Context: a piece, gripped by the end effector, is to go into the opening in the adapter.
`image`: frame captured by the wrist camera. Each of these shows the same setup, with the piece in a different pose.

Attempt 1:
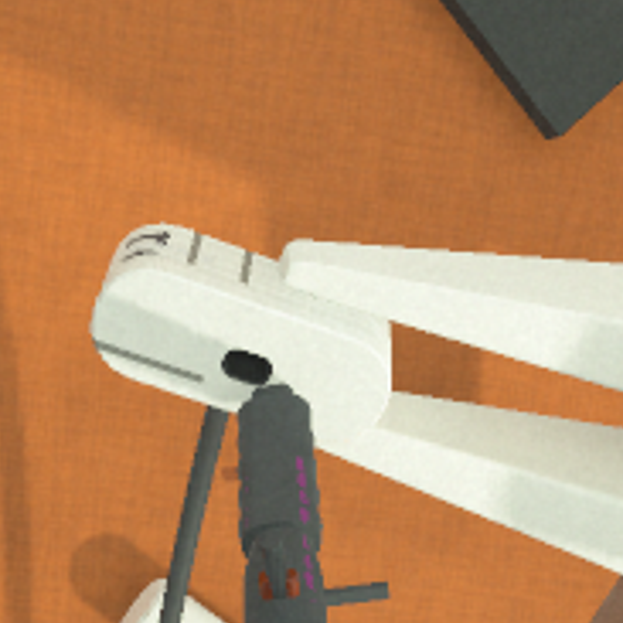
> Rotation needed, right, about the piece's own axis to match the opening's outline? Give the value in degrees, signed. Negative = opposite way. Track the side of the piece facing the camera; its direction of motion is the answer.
27.7
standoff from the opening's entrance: 0.4 mm

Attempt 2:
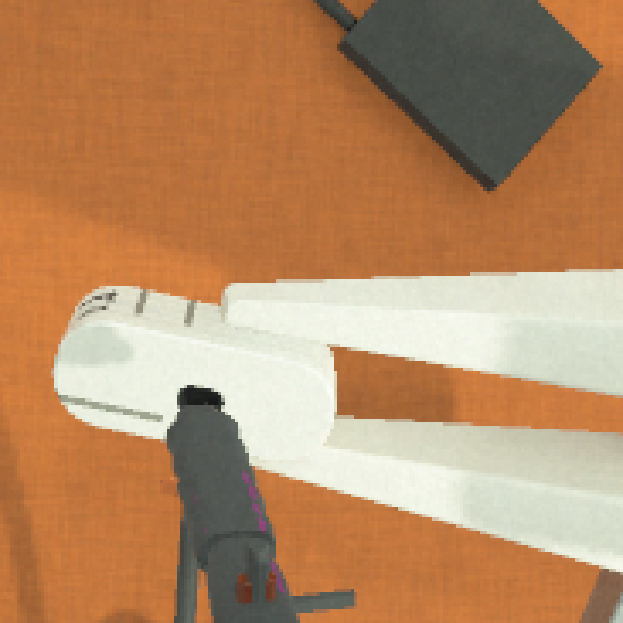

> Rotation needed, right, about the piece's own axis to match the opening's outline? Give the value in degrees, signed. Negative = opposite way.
11.5
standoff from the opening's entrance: 13.5 mm

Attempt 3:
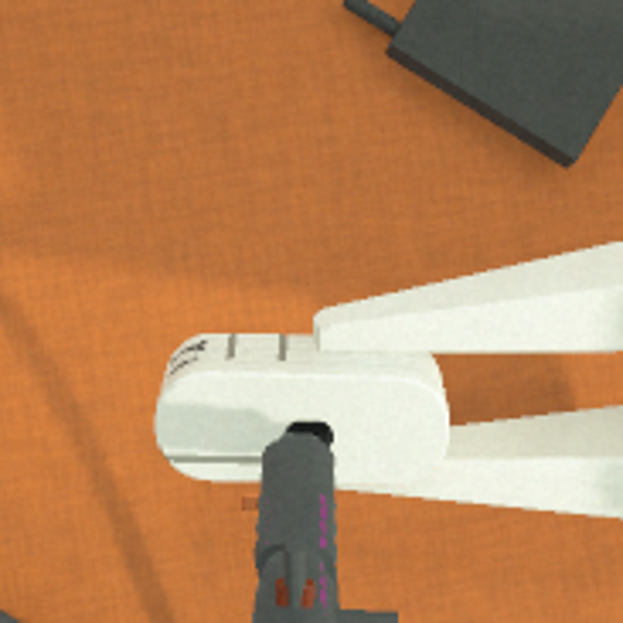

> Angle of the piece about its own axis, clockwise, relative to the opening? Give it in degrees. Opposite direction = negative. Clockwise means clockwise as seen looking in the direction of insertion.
0.0
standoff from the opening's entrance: 2.8 mm

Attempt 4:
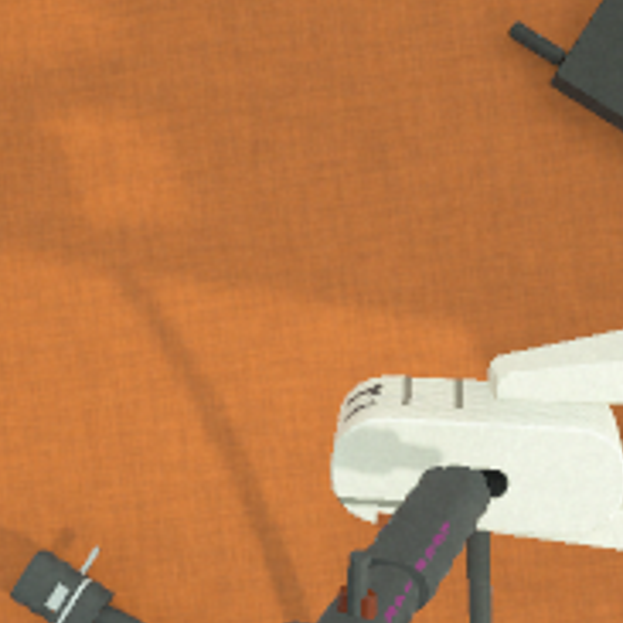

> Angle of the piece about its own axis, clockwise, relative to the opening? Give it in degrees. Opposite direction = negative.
0.8
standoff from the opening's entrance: 4.7 mm

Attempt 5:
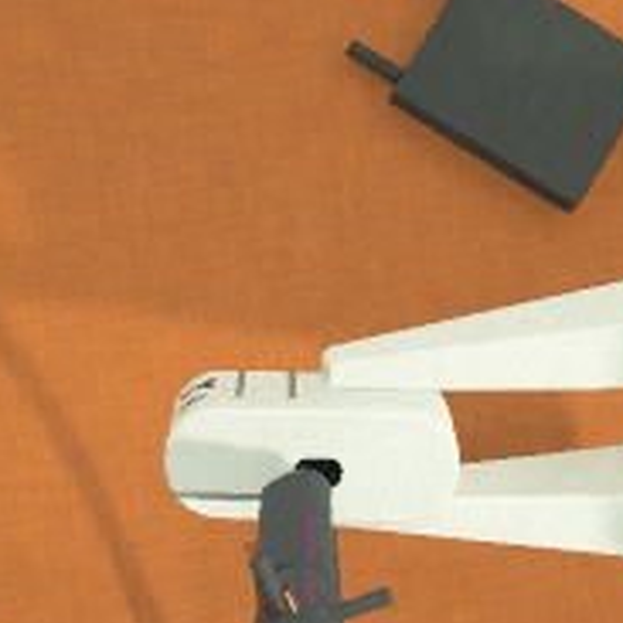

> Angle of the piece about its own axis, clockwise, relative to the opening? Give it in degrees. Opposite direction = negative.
-22.8
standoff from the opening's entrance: 0.3 mm

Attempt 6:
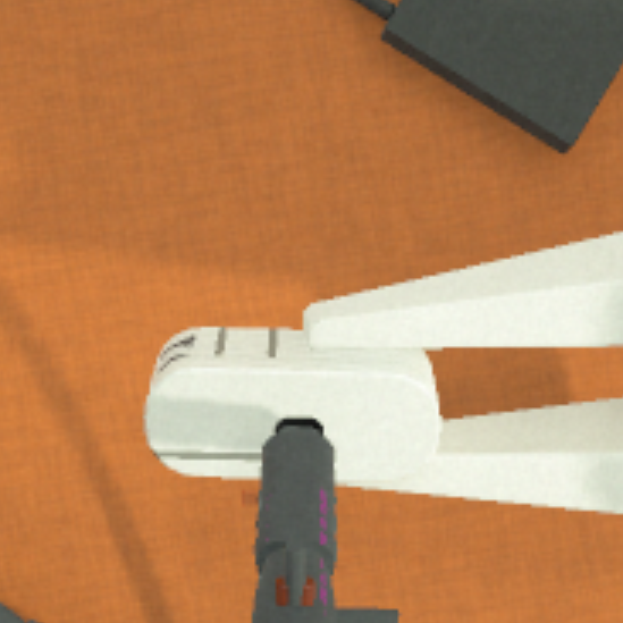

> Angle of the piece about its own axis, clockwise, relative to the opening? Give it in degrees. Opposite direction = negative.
0.0
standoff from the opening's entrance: 1.9 mm

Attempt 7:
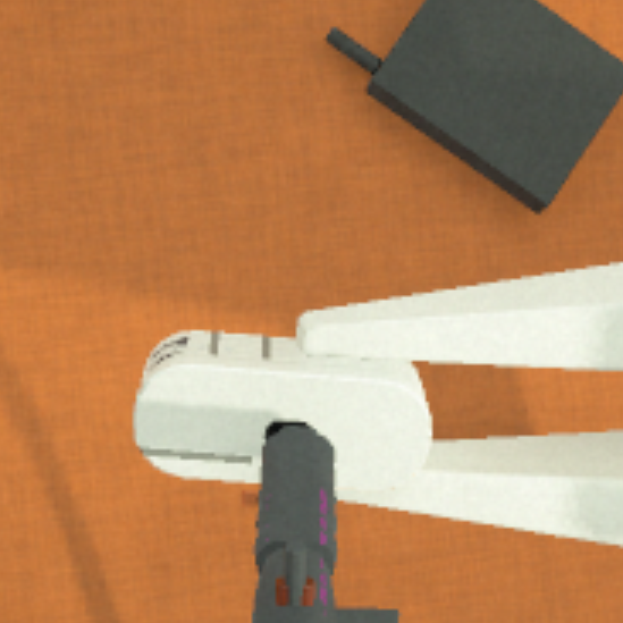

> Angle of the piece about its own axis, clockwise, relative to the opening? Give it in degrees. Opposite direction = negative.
-3.8
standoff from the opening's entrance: 0.3 mm
